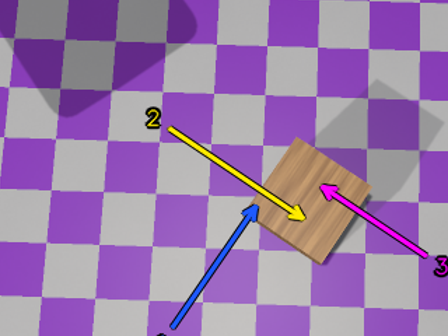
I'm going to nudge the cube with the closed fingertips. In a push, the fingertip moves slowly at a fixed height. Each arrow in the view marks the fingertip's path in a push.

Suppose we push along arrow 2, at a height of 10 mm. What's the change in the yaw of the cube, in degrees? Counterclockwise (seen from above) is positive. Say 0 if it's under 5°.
42
